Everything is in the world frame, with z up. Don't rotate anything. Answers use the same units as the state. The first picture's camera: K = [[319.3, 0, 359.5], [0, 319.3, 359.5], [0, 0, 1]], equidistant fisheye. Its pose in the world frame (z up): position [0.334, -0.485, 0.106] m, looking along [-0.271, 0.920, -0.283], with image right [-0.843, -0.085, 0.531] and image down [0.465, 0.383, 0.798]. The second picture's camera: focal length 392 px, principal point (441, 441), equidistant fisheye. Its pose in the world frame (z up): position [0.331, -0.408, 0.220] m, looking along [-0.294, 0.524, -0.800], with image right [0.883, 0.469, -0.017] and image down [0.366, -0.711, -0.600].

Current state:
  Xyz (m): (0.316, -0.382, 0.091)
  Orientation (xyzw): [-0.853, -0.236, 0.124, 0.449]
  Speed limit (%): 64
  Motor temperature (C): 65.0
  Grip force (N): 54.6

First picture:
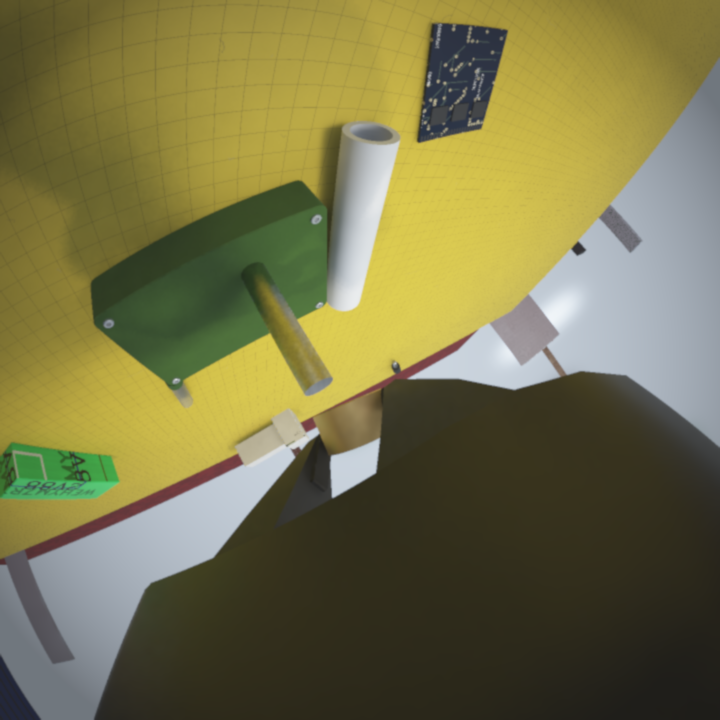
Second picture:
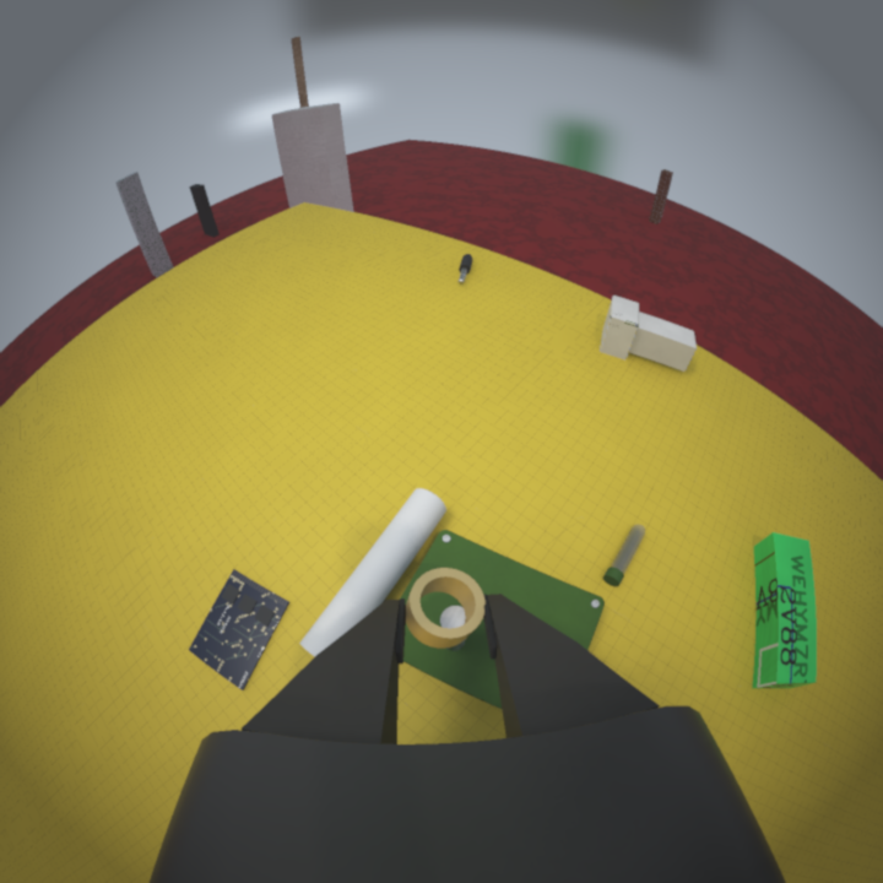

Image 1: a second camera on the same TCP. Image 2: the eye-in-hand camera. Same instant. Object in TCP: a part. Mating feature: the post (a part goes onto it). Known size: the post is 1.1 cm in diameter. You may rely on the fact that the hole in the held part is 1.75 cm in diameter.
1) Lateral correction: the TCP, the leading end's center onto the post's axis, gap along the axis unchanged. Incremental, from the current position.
(0.005, 0.003, 0.000)
